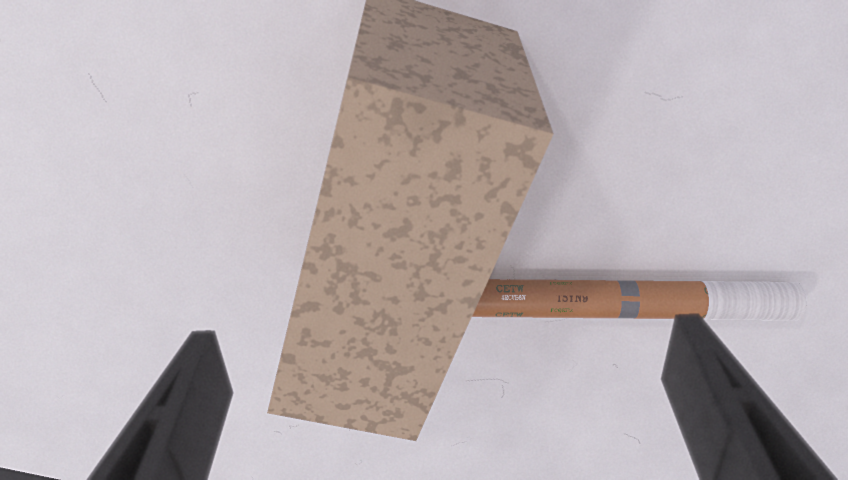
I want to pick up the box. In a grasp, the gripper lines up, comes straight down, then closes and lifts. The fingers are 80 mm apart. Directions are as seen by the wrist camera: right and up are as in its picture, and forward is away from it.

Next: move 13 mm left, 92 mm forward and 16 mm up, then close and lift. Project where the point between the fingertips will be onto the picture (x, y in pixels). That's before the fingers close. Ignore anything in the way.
(394, 255)

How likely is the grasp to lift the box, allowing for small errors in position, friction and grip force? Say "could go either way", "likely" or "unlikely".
likely

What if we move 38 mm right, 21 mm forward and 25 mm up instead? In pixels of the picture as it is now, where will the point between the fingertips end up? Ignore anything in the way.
(622, 218)

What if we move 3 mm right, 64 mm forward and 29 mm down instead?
(446, 419)

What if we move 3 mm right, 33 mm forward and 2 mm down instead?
(453, 341)
